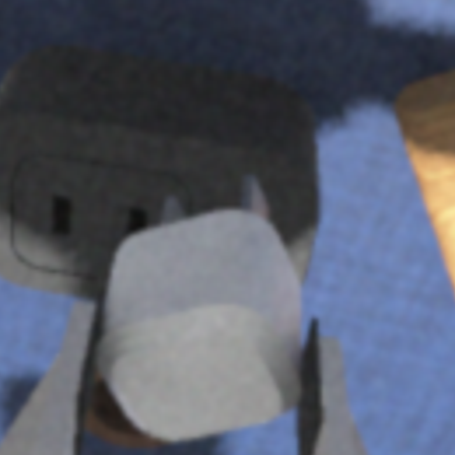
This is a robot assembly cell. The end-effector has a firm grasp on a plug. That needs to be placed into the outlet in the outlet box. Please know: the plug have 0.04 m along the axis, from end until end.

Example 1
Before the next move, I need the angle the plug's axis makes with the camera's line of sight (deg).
36°
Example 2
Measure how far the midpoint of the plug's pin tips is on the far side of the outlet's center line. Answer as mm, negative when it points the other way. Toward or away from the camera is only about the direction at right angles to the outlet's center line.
-16.1
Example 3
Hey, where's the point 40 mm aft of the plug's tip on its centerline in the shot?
(197, 388)
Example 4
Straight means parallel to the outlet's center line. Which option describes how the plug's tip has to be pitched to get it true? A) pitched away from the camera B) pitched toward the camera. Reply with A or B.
A
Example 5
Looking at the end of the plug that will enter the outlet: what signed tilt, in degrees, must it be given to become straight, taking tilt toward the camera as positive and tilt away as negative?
-2°
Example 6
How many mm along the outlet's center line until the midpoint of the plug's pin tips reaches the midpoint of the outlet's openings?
11.2 mm
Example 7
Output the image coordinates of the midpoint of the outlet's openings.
(99, 222)
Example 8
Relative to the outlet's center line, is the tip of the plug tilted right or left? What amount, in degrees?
0°
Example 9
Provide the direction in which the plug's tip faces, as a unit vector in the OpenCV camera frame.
[0.00, -0.46, 0.89]
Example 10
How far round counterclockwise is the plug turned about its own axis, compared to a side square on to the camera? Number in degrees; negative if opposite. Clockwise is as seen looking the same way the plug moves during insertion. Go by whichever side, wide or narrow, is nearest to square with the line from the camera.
26
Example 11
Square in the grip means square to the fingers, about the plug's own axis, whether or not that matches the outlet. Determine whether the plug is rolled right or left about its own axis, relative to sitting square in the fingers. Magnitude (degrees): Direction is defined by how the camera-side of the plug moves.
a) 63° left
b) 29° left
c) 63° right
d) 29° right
b
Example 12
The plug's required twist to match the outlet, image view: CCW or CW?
CW
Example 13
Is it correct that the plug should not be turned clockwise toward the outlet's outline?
No
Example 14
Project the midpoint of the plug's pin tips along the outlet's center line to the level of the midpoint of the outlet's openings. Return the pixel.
(220, 162)
